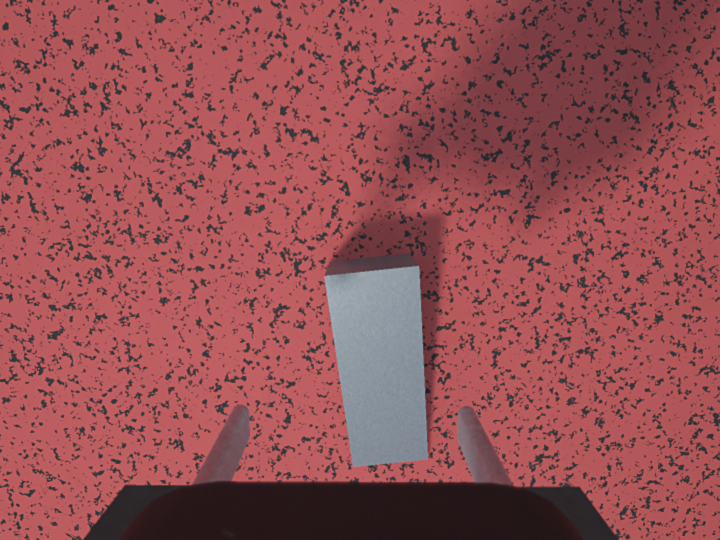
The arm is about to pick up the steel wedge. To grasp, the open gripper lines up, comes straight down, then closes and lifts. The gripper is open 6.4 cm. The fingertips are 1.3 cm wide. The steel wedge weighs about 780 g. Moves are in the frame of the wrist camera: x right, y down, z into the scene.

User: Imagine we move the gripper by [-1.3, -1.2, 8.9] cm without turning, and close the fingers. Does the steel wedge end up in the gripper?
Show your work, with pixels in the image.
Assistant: Open fingertips: [263, 342] and [394, 343]
Their height above the table: 1.7 cm
Way in: a finger hits the steel wedge at [402, 340].
Answer: No.
